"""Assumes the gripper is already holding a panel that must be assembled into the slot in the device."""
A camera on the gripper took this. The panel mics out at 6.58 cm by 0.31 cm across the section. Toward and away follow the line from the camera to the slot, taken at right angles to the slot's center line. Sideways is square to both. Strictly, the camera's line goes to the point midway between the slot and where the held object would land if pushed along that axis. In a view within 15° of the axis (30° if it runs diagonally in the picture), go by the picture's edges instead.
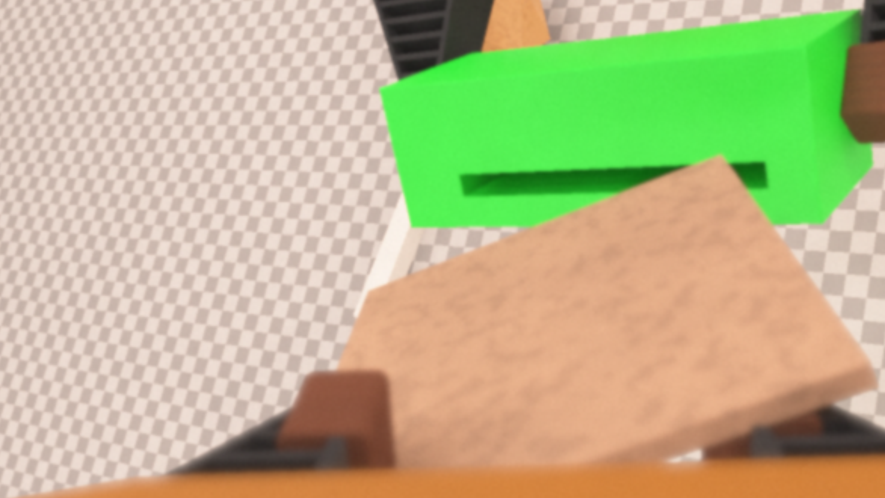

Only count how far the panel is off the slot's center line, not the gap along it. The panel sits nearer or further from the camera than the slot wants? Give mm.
Nearer, 3 mm.
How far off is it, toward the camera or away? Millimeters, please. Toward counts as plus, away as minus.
+3 mm
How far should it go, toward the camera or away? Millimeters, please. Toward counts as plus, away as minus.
-3 mm
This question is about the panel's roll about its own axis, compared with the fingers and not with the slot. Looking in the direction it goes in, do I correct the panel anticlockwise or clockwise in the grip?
clockwise
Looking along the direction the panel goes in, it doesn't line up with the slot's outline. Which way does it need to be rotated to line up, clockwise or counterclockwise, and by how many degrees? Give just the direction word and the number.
clockwise 11
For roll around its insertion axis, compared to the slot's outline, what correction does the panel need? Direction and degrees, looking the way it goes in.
Clockwise 11°
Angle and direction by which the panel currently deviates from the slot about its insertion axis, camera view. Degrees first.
11° counterclockwise
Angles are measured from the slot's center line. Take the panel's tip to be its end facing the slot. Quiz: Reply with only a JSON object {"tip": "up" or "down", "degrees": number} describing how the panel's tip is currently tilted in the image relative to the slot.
{"tip": "up", "degrees": 15}
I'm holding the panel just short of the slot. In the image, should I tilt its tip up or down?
Down
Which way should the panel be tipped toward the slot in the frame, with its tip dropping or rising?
dropping
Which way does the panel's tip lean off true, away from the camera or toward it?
Away
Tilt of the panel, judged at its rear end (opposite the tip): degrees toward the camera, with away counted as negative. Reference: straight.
27°
